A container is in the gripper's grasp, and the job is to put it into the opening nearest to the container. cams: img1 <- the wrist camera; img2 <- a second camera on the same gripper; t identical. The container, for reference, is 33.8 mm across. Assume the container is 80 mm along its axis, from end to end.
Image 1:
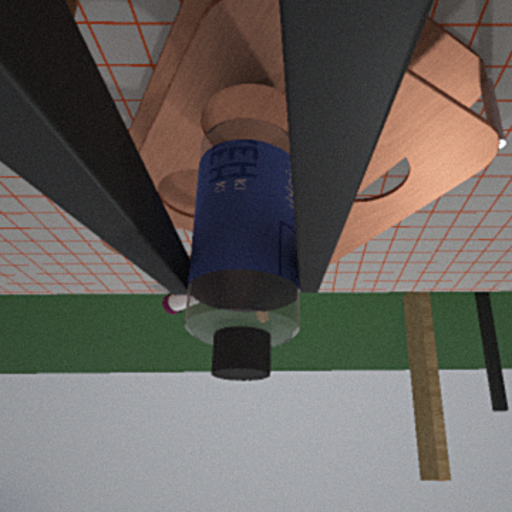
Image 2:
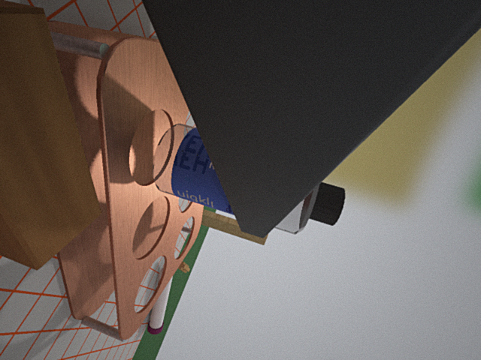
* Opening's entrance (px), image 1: (255, 128)
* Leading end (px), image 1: (250, 149)
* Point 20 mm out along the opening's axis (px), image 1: (254, 175)
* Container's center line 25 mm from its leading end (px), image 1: (248, 211)
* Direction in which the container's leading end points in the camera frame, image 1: [-0.01, -0.94, 0.35]
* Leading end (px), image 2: (170, 157)
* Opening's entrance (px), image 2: (155, 148)
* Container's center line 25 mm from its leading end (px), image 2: (218, 171)
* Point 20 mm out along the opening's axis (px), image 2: (192, 159)
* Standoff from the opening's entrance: 8.6 mm
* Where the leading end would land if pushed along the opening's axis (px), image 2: (153, 152)
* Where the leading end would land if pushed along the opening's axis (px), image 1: (251, 130)
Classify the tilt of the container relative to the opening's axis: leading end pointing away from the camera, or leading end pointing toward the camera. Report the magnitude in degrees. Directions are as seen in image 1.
0°
